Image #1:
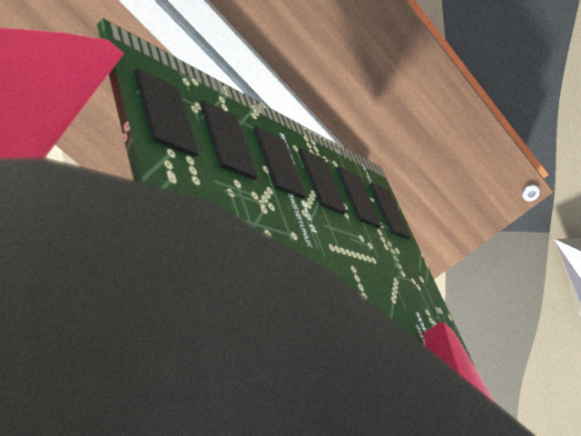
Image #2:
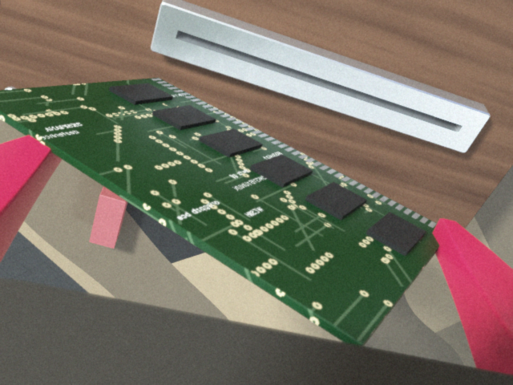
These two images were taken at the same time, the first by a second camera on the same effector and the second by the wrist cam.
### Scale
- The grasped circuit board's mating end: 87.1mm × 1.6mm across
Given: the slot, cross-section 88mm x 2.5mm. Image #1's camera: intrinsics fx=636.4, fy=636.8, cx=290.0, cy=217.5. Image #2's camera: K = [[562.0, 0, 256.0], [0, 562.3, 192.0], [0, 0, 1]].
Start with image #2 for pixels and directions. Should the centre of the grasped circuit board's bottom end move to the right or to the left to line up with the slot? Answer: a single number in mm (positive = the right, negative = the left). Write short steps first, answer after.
Leading end at (287, 148), slot at (324, 83)
Gap along the axis ≈ 29.6 mm
Pushed straight in, it lands at (287, 93)
Its miss has a component of 38.2 px to the left
Scale that way ≈ 3.47 px/mm
Offset = 38.2 / 3.47 = 11.0 mm
Answer: 11.0

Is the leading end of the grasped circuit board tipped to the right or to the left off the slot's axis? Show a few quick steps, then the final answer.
Leading end at (287, 148)
50 mm back along its center line: (156, 192)
If it were straight, that would be at (288, 298)
The difference has a component of 121.0 px to the left
At about 5.57 px/mm, that's 121.0 / 5.57 = 21.7 mm
Its tail end leans asin(21.7 / 50) = 26° that way, so its leading end points to the right
Answer: right

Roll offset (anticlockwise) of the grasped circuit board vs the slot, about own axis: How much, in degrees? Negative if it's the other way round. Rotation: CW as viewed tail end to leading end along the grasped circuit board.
4

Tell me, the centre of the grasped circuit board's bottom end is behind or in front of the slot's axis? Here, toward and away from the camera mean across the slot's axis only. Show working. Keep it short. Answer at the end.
Image #2: leading end at (287, 148), slot at (324, 83)
Image #1: leading end at (273, 112), slot at (224, 66)
Let g be the gap along the axis, d the offset away from image #2's camera, and s the offset to the right in image #2
s ≈ -11.0 mm
In image #2 it looks 14.3 mm out along the axis: 0.44 g + 0.89 d + 0.07 s = 14.3
In image #1 it looks 8.1 mm out along the axis: 0.25 g - 0.94 d - 0.25 s = 8.1
Solving: g = 29.8 mm, d = 2.2 mm
Answer: behind

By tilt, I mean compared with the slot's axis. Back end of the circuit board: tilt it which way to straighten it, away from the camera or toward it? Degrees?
Away from the camera, 25°

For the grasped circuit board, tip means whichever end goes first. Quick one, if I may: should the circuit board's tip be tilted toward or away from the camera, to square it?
Toward
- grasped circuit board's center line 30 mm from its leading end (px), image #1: (320, 232)
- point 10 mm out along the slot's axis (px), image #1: (223, 76)
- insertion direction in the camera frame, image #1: [-0.07, -0.46, 0.88]
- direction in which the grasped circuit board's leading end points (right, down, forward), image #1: [-0.30, -0.83, 0.47]
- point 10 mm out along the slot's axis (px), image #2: (326, 100)
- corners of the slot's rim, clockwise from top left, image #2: (182, 31), (458, 124), (454, 131), (180, 39)
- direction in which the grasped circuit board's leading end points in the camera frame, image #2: [0.51, -0.22, 0.83]
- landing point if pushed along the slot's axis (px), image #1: (268, 75)

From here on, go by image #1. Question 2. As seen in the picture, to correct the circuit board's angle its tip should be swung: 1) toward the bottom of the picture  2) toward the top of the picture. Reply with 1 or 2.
1

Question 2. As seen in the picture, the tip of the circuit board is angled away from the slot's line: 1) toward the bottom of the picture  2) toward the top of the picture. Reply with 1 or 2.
2

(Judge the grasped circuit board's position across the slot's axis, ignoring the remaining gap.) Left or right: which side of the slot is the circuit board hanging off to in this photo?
right

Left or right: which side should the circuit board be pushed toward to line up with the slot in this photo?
left
